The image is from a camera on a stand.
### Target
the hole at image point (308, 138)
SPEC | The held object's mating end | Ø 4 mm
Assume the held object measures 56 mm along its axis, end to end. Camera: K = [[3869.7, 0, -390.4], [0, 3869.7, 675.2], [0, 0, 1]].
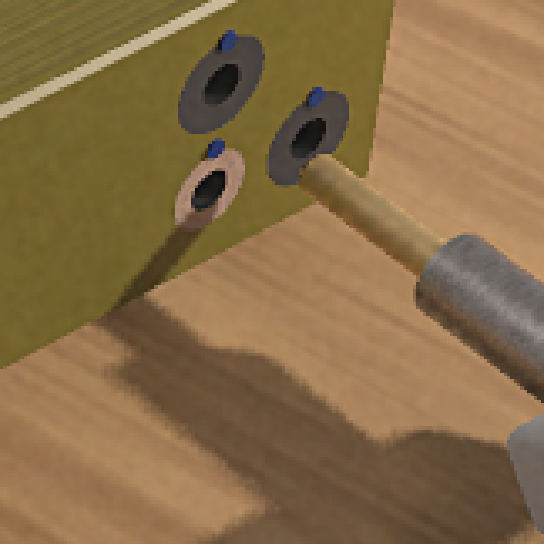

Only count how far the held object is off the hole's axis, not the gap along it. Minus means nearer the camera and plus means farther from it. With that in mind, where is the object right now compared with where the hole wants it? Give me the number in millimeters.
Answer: -6.2 mm
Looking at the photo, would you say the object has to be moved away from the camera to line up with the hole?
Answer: Yes
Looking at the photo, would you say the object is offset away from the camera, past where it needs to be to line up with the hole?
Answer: No
